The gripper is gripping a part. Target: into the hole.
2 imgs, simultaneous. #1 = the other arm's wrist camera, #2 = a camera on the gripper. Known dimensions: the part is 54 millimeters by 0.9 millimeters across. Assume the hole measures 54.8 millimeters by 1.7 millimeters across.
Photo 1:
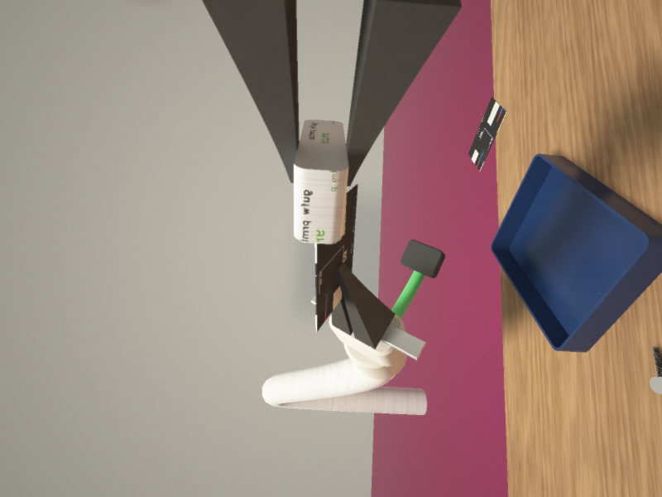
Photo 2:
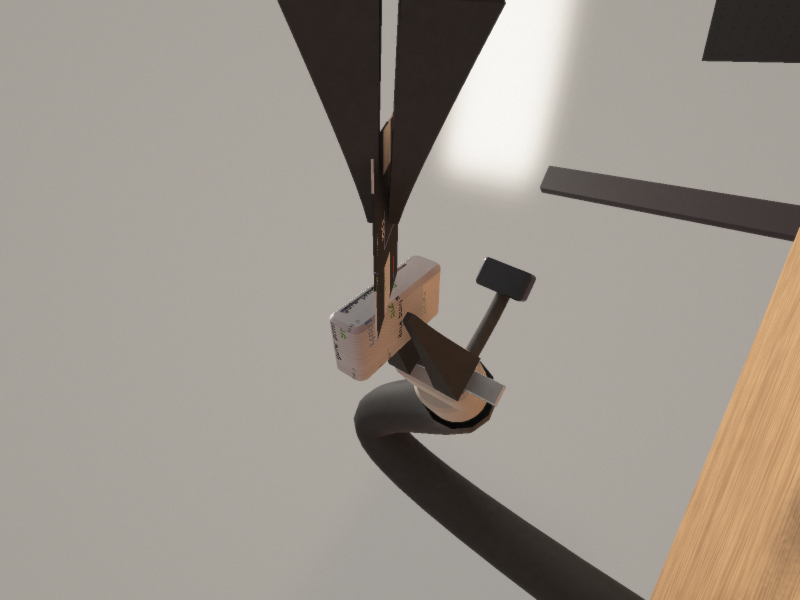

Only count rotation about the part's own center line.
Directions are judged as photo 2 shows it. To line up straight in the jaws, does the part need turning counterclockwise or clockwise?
counterclockwise
